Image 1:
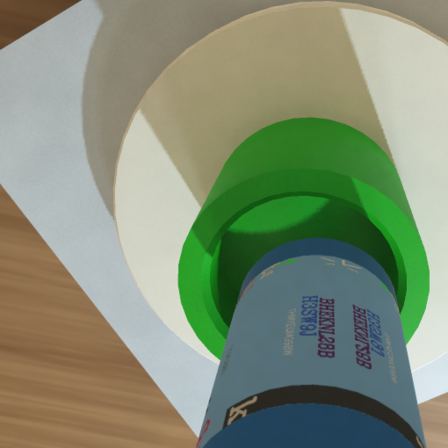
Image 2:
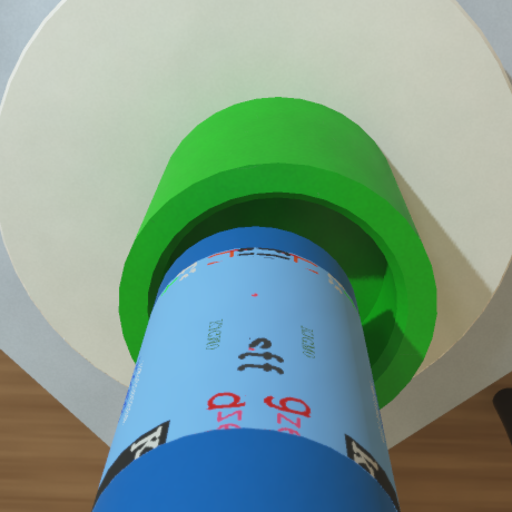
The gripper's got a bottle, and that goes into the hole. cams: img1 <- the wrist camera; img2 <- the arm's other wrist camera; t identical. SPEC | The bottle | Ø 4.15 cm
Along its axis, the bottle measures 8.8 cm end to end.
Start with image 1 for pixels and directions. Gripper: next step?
Shift the bottle 4 mm to the left. Then push it straight in.
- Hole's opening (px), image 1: (303, 287)
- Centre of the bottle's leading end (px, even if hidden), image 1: (317, 305)
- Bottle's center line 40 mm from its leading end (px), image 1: (313, 414)
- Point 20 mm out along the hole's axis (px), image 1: (300, 330)
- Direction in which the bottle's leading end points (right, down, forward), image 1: [0.01, -0.35, 0.94]
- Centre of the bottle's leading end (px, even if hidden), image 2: (256, 314)
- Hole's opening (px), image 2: (277, 313)
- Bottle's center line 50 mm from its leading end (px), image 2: (248, 497)
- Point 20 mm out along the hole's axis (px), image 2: (277, 368)
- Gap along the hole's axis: 4 mm
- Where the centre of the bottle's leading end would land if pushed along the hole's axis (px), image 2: (257, 304)
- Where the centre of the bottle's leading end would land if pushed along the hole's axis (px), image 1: (317, 297)

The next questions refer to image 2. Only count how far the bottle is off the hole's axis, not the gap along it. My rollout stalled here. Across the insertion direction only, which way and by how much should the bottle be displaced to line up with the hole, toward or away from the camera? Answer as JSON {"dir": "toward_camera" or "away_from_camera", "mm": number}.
{"dir": "away_from_camera", "mm": 2}
